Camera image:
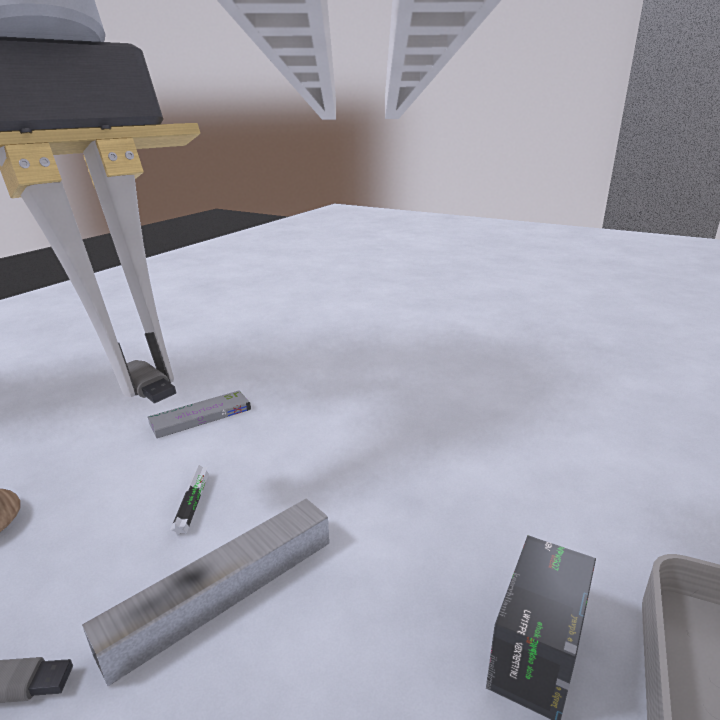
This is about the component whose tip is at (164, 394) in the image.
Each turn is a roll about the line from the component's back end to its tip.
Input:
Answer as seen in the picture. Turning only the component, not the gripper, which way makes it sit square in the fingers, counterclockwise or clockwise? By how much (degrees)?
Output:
4.4° clockwise
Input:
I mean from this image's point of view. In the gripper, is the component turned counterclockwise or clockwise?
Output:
Counterclockwise
